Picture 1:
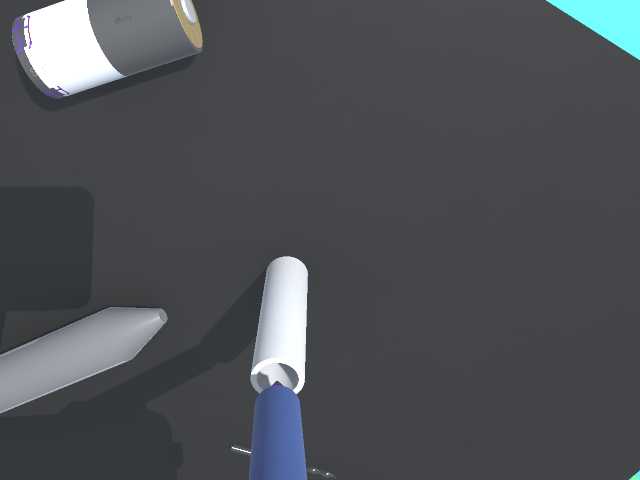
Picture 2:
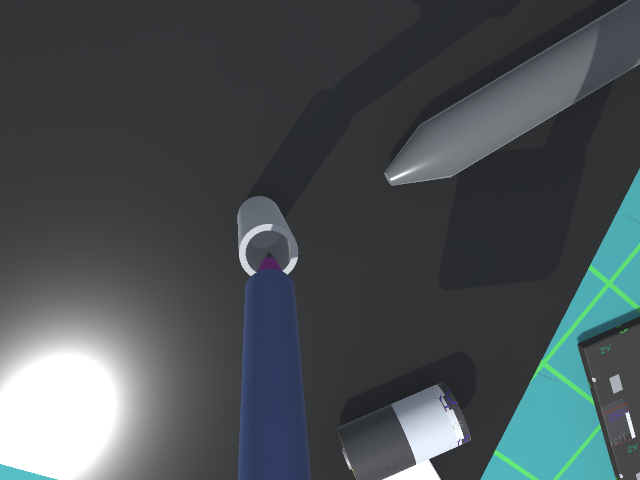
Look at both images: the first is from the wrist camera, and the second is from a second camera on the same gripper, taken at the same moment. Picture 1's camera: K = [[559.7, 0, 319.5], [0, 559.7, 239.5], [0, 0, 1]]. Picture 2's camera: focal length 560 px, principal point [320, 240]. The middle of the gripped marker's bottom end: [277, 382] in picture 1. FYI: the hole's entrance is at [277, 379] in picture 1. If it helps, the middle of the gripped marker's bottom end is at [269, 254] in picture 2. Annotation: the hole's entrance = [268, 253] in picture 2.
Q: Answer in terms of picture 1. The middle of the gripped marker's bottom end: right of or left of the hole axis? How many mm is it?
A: 0.0 mm
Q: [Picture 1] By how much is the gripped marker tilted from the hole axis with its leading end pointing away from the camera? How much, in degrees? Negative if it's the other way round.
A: +20
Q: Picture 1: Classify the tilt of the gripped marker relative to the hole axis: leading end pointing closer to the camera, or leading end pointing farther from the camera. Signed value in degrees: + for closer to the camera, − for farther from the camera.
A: -20
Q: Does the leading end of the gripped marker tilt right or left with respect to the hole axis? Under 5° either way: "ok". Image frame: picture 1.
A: ok
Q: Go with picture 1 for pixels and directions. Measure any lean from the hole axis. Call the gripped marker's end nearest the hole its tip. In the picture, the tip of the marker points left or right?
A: left
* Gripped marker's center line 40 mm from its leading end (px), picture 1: [277, 449]
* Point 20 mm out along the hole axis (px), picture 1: [273, 428]
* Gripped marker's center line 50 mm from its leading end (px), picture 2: [272, 383]
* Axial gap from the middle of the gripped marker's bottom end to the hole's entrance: 1.7 mm
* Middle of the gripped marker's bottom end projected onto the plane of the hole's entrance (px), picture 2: [268, 253]
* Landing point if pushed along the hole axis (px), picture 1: [277, 379]
